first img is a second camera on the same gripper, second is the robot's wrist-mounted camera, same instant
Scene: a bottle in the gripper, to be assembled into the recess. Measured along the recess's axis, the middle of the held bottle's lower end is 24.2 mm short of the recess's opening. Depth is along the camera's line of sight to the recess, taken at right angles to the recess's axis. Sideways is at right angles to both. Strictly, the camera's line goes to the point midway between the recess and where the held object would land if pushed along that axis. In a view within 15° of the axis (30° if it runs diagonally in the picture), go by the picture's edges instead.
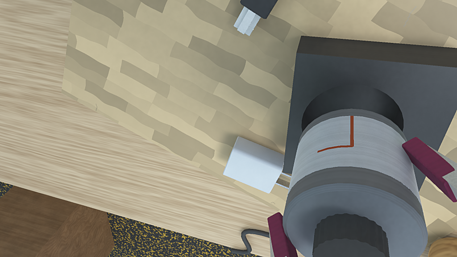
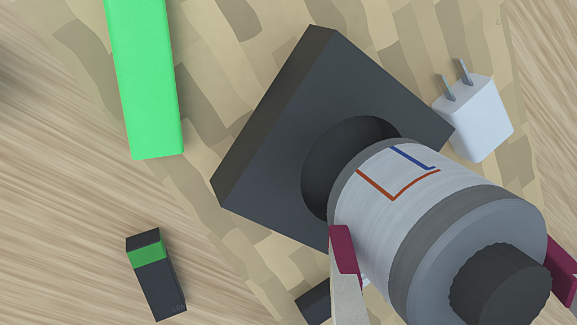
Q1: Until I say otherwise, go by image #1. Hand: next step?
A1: Move the bottle 0.8 mm further from the camera. Then slide it straight in.
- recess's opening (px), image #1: (350, 127)
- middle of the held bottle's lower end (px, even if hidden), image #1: (350, 150)
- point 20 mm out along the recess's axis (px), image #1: (350, 147)
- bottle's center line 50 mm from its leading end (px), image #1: (349, 221)
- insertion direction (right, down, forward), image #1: [0.28, -0.56, 0.78]
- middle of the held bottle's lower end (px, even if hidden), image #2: (382, 196)
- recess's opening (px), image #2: (355, 172)
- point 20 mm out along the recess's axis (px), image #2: (377, 190)
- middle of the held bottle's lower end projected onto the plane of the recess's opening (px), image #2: (355, 174)
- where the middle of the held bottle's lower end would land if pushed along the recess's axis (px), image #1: (349, 126)
